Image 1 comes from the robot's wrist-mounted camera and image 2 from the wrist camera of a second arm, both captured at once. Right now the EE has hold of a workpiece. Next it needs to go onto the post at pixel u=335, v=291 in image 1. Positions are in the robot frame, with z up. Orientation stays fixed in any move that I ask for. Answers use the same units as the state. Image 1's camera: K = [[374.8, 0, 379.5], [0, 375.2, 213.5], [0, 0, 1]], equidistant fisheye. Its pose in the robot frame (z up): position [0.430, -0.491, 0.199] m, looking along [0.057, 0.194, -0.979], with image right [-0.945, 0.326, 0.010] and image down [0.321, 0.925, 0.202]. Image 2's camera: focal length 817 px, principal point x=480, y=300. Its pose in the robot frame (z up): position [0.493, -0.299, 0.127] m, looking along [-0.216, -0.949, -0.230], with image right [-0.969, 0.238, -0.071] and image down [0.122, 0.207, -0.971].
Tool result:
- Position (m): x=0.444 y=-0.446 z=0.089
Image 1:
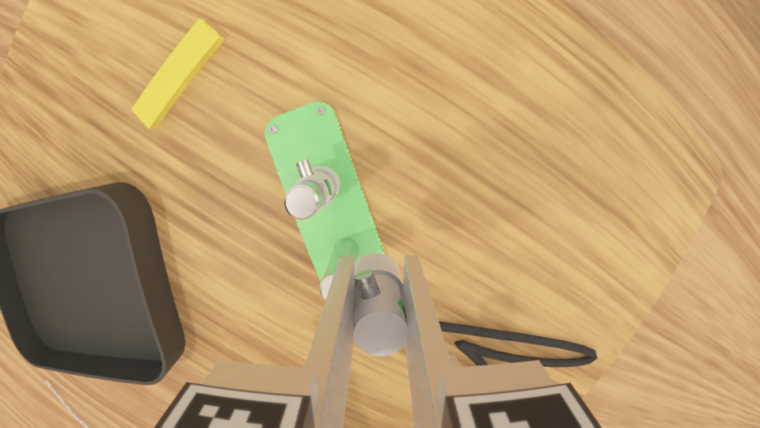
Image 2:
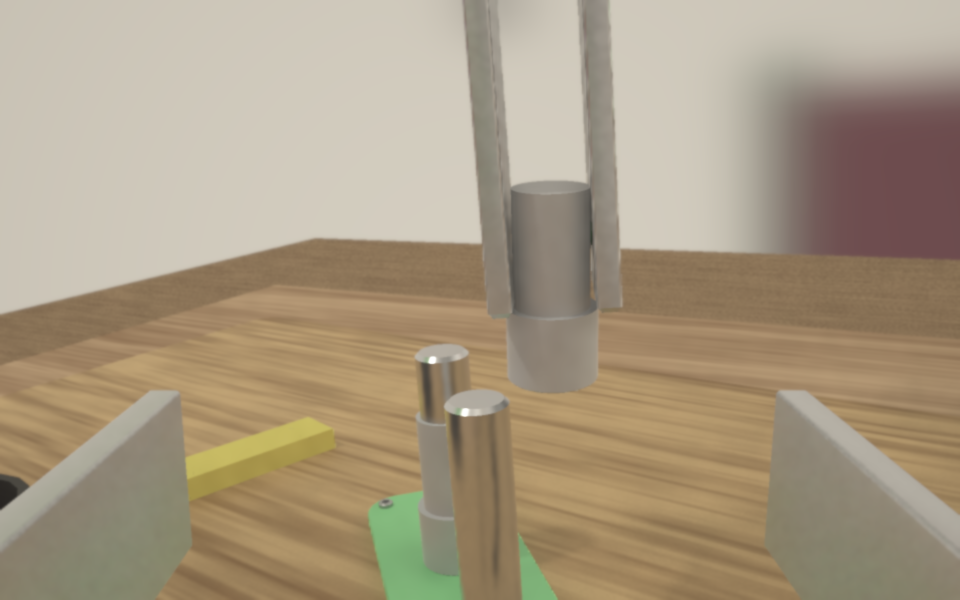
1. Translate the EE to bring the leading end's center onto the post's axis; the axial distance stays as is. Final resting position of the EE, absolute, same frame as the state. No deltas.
x=0.460 y=-0.444 z=0.089
